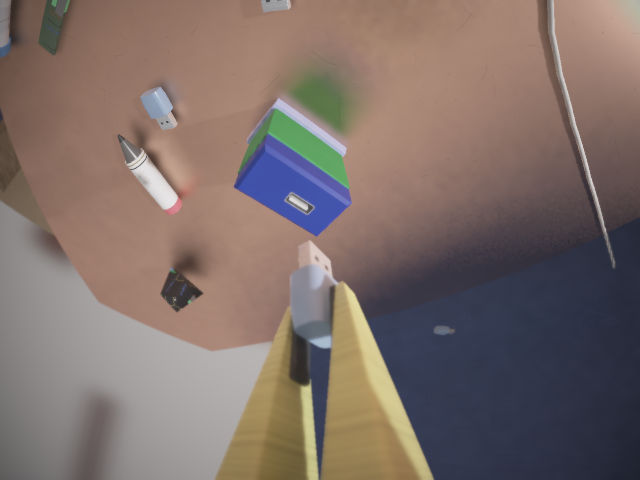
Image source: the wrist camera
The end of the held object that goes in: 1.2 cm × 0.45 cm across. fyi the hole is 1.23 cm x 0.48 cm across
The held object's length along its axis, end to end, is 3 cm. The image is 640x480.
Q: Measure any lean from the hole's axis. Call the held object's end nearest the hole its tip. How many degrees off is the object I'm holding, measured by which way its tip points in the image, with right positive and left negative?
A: -1.9°

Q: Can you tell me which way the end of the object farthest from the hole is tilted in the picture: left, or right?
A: Right

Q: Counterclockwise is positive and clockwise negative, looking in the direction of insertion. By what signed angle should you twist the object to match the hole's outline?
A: +16.2°

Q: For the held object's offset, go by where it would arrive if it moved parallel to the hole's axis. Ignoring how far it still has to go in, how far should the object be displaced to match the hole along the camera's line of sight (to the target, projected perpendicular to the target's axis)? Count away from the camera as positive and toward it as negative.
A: +7 mm

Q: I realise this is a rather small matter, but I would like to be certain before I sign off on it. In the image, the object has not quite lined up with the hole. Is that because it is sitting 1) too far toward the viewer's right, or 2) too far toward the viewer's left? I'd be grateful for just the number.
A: 1

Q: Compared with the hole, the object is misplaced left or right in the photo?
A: Right

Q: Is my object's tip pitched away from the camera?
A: No.

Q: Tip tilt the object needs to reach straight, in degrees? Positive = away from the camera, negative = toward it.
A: +1.9°

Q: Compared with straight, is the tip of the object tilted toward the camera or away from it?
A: The tip is tilted 1.9° toward the camera.
